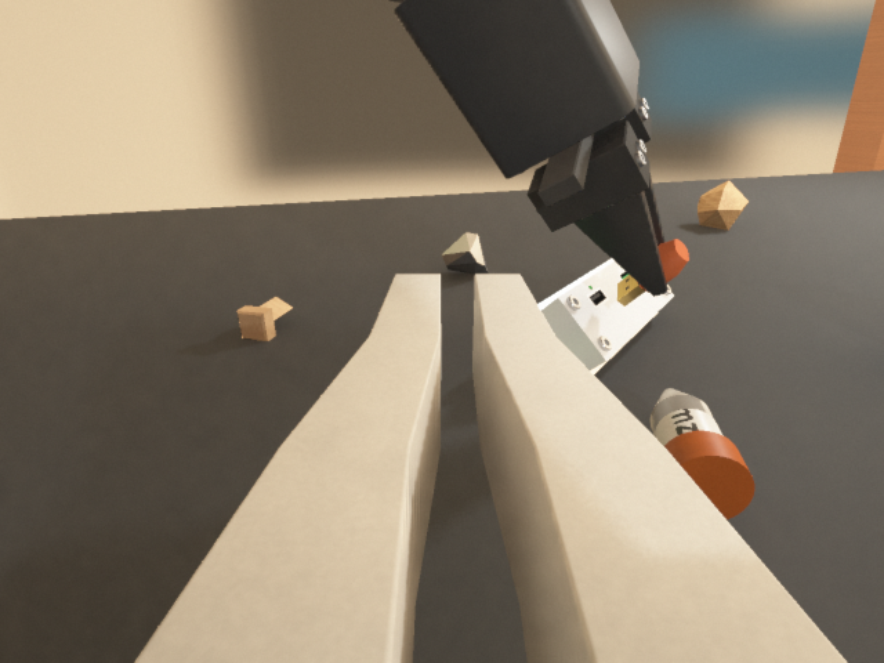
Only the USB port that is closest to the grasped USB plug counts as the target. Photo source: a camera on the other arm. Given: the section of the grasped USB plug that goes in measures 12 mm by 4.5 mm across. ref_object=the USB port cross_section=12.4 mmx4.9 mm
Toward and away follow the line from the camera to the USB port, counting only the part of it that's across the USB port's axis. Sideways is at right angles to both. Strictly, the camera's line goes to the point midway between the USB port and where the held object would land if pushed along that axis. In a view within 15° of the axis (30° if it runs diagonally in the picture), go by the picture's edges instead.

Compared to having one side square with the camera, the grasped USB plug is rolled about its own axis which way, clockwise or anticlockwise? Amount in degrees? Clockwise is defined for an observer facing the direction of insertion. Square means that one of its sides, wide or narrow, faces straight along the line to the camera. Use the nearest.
anticlockwise, 29°
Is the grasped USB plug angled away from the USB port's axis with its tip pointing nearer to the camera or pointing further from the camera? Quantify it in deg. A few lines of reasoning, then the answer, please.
Tip at (620, 295)
30 mm back along its center line: (680, 250)
If it were straight, that would be at (681, 252)
The difference has a component of 0.4 px further from the camera
At about 0.96 px/mm, that's 0.4 / 0.96 = 0.4 mm
Its tail end leans asin(0.4 / 30) = 1° that way, so its tip points nearer to the camera
So: nearer, 1°
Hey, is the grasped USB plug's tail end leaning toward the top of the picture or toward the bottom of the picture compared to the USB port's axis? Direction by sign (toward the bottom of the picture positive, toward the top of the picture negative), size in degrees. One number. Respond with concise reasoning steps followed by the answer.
Tip at (620, 295)
30 mm back along its center line: (680, 250)
If it were straight, that would be at (681, 252)
The difference has a component of 2.1 px toward the top of the picture
At about 2.68 px/mm, that's 2.1 / 2.68 = 0.8 mm
Its tail end leans asin(0.8 / 30) = 2° that way, so its tip points toward the bottom of the picture
So: -2
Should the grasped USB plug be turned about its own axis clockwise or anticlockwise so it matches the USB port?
clockwise
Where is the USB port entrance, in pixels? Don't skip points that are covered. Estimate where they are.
(597, 297)
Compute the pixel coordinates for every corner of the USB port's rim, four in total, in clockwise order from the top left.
(588, 297), (600, 289), (606, 298), (595, 306)
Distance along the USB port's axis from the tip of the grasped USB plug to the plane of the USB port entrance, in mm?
9.0 mm
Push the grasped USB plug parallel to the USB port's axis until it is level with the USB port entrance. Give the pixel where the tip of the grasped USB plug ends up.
(604, 306)
